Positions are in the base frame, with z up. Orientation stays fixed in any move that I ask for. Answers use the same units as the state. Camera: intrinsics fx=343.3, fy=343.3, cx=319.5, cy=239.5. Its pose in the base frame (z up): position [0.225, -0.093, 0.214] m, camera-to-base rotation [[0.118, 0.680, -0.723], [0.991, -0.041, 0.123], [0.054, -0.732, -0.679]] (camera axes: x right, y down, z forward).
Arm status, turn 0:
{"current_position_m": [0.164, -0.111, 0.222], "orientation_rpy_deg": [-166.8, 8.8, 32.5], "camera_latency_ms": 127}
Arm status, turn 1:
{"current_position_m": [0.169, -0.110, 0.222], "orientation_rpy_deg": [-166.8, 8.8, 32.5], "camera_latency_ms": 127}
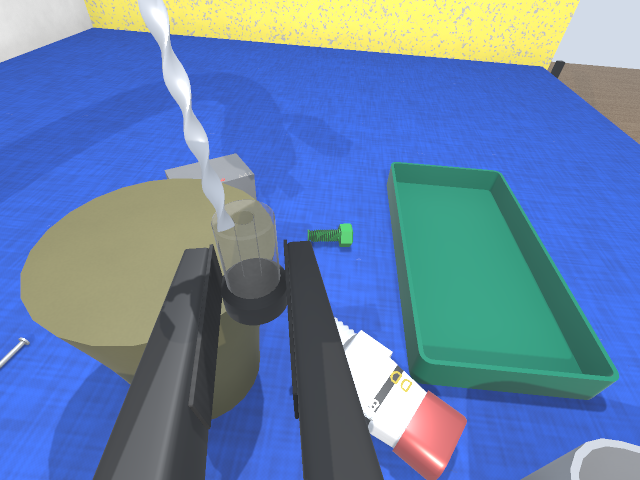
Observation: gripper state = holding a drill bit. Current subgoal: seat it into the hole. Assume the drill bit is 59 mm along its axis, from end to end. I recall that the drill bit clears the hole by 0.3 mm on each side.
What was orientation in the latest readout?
[-166.8, 8.8, 32.5]

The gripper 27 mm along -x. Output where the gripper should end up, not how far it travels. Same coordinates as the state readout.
[0.142, -0.110, 0.222]

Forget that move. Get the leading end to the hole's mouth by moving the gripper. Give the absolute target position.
[0.166, -0.107, 0.222]
